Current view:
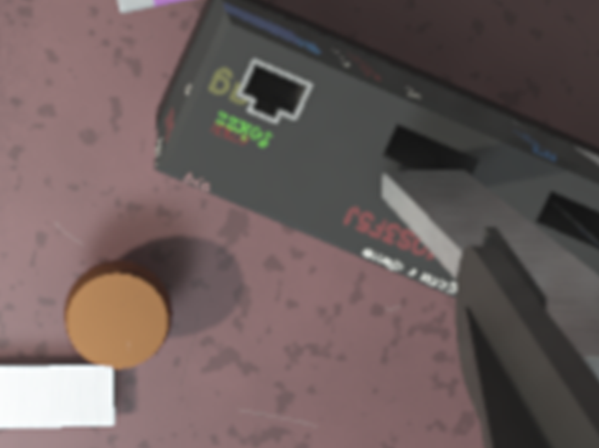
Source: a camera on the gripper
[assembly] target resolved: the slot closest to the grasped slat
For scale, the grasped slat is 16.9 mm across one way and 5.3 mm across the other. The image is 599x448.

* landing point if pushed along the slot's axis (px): (420, 180)
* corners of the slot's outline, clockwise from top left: (397, 123), (480, 159), (464, 191), (381, 155)
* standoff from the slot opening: 2.2 mm
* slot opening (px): (430, 157)
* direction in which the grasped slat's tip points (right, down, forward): [-0.07, -0.12, 0.99]
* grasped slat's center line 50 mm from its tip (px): (512, 266)
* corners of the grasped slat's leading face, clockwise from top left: (382, 171), (463, 169), (462, 195), (382, 196)

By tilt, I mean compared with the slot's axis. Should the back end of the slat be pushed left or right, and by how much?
Left, 4°

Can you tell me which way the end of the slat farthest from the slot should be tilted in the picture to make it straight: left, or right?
Left

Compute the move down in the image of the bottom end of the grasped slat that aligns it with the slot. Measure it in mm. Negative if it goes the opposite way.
-4.8

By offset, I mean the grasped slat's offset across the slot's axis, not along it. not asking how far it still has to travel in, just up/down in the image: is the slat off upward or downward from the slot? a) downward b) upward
a

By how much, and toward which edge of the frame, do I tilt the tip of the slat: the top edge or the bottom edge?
2° toward the top edge

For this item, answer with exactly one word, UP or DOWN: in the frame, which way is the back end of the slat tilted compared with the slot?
UP
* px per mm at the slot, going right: 4.8

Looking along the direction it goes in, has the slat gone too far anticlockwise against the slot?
Yes

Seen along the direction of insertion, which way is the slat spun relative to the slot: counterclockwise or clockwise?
It's spun counterclockwise.
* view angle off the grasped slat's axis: 22°
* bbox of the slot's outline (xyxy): [381, 123, 480, 191]

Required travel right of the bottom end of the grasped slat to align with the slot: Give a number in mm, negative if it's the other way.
+2.0

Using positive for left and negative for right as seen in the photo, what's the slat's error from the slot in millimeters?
+2.0 mm
